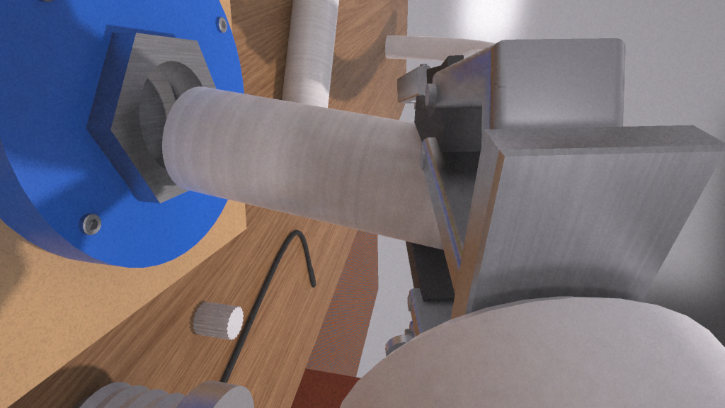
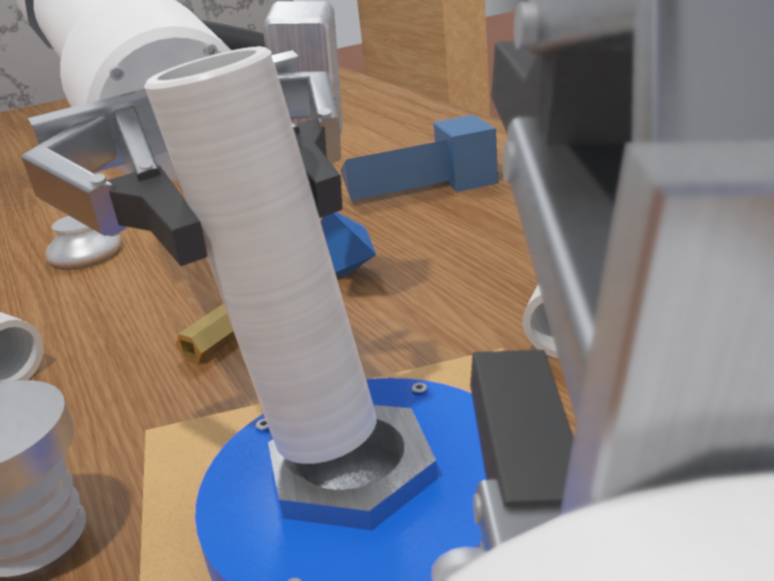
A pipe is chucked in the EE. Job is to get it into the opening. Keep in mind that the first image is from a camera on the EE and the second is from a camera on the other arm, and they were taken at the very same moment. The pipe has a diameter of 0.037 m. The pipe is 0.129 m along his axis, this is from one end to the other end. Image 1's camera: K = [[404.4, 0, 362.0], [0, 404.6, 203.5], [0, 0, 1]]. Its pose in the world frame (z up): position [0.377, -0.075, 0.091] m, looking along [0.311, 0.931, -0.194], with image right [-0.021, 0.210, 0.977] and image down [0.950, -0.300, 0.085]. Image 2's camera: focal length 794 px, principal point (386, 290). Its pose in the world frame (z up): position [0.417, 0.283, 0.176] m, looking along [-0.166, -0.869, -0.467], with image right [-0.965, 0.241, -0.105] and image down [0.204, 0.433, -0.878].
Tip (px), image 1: (199, 139)
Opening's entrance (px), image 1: (179, 118)
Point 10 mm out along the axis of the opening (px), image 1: (204, 119)
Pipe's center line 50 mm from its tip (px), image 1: (330, 166)
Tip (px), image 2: (325, 428)
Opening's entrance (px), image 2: (349, 450)
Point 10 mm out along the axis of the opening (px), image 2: (345, 428)
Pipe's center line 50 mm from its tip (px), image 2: (285, 306)
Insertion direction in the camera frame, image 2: [0.11, 0.88, 0.47]
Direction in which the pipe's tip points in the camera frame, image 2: [0.23, 0.87, 0.43]
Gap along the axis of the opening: 9 mm
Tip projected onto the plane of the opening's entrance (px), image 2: (329, 449)
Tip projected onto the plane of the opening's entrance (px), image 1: (175, 138)

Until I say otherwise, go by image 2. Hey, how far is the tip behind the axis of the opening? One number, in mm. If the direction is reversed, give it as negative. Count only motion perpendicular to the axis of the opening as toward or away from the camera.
3

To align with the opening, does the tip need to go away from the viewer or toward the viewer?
Toward

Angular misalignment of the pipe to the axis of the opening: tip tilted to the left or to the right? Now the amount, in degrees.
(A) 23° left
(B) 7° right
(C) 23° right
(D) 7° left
B

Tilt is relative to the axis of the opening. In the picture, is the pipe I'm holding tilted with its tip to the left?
No

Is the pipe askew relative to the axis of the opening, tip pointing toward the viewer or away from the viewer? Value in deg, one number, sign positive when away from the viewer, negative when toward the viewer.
-3
